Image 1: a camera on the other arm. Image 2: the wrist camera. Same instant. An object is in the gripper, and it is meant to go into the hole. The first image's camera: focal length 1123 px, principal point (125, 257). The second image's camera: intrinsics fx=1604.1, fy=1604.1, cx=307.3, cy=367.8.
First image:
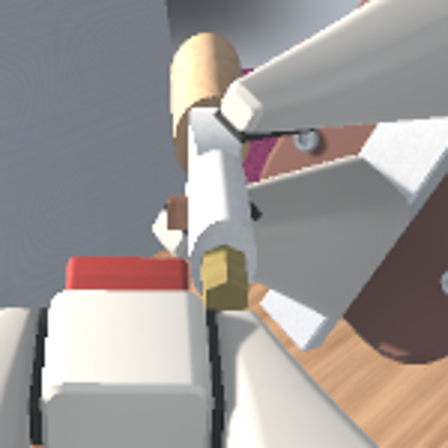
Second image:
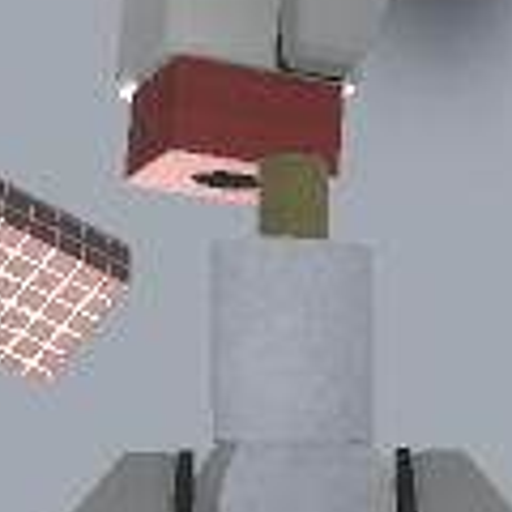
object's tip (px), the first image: (226, 299)
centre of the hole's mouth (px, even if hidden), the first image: (127, 308)
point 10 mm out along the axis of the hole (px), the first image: (128, 260)
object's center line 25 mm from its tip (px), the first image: (215, 176)
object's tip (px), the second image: (293, 161)
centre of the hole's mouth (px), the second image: (229, 181)
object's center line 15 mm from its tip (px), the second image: (293, 353)
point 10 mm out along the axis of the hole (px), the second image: (220, 298)
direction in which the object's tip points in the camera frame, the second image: [0.00, -1.00, 0.09]
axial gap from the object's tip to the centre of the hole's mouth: 1 mm
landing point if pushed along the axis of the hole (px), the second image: (293, 154)
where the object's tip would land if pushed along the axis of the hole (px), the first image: (226, 302)
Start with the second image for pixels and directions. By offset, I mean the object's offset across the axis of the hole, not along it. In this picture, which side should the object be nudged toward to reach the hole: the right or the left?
It should be nudged toward the left.
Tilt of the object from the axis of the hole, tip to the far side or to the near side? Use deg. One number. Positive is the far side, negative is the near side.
-1
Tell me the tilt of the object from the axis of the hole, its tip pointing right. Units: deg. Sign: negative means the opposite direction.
-4
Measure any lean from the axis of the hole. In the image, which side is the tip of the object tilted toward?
Left
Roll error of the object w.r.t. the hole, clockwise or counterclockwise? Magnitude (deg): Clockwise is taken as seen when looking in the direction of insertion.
1 deg clockwise
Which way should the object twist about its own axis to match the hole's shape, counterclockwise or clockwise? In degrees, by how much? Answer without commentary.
1 deg counterclockwise
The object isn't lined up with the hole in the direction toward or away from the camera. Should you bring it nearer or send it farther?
Farther
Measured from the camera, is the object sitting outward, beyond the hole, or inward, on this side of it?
Inward
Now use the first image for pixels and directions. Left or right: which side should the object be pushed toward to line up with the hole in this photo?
left
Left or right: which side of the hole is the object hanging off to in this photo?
right
